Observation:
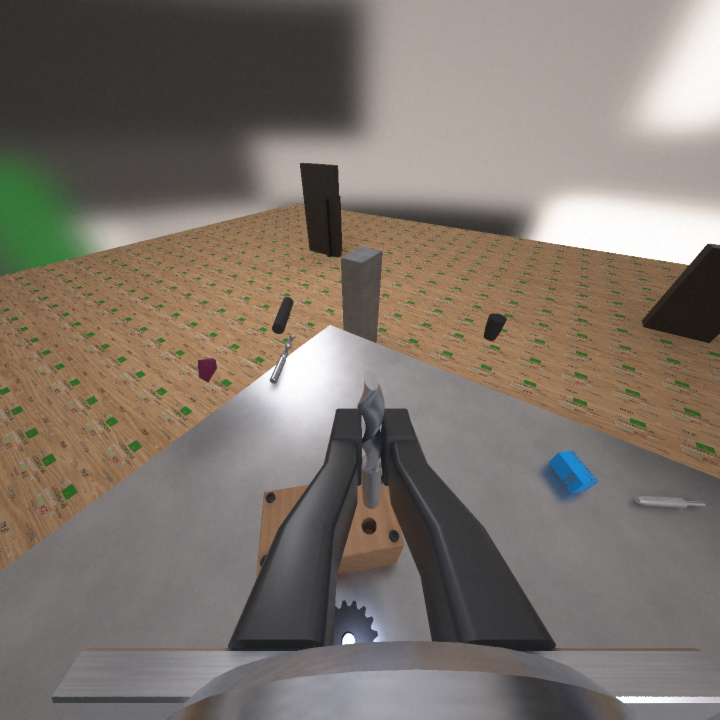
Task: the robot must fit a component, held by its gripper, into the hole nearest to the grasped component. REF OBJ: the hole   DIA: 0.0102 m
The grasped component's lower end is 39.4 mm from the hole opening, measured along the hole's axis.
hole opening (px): [369, 525]
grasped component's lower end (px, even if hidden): [371, 500]
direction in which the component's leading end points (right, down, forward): [0.04, 0.75, 0.66]
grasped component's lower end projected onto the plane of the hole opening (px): [369, 523]
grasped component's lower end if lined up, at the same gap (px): [371, 503]
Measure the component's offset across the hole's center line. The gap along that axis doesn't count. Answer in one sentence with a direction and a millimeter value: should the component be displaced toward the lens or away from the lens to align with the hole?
It should be displaced 1.5 mm toward the lens.
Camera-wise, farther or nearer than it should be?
Farther
